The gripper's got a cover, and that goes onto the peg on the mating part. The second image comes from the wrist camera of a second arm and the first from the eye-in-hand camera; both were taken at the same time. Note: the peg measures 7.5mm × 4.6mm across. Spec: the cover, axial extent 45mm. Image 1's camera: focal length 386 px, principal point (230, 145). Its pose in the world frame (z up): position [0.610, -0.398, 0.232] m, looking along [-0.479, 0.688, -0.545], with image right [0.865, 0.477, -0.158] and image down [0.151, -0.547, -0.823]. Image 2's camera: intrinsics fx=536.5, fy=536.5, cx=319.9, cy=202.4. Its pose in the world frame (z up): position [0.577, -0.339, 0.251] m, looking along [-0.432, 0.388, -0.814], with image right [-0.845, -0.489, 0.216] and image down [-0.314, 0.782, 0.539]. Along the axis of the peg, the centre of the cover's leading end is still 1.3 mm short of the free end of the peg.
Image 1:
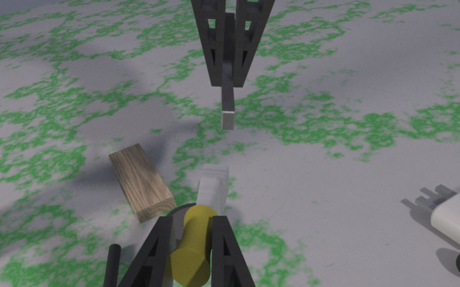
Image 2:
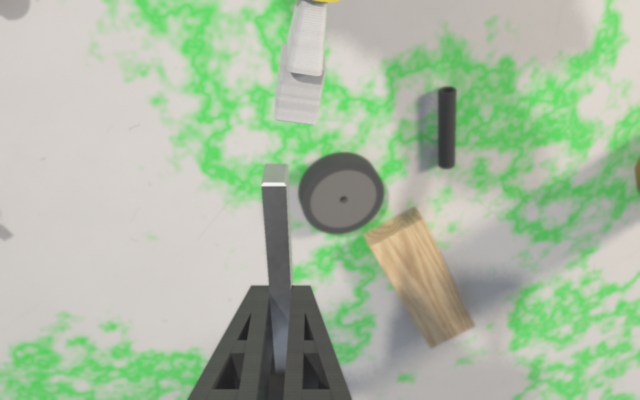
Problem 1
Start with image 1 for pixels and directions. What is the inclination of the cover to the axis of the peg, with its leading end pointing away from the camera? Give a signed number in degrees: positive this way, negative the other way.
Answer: 0
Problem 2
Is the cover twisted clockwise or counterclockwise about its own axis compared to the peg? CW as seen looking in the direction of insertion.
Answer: Counterclockwise
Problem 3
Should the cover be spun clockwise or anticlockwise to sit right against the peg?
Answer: clockwise
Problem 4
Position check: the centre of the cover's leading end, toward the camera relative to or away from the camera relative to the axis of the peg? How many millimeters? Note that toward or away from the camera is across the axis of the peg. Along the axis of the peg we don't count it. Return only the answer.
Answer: Away, 23.5 mm
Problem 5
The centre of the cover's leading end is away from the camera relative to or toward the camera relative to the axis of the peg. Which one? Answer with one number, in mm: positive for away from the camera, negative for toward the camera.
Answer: +23.5
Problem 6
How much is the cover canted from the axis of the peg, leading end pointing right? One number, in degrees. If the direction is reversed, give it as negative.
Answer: +10
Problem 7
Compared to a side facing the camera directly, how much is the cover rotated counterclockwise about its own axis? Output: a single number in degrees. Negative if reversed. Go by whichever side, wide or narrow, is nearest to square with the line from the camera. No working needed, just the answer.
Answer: +14
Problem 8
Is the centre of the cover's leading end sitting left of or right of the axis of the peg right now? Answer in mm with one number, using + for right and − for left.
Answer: -4.1
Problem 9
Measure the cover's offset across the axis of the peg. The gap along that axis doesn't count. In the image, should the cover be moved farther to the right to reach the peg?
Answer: Yes
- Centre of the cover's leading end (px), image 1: (217, 177)
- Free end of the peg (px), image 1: (228, 121)
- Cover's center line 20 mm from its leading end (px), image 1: (206, 211)
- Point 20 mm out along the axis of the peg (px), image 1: (229, 151)
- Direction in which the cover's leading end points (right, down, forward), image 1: [0.15, -0.51, 0.85]
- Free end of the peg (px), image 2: (275, 172)
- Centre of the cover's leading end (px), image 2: (294, 110)
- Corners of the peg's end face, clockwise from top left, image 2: (266, 163), (285, 163), (283, 182), (263, 182)
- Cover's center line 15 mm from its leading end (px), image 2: (305, 45)
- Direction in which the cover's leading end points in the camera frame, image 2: [-0.17, 0.80, 0.57]
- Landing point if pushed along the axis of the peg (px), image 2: (294, 116)
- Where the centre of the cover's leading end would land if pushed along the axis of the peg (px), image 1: (217, 175)
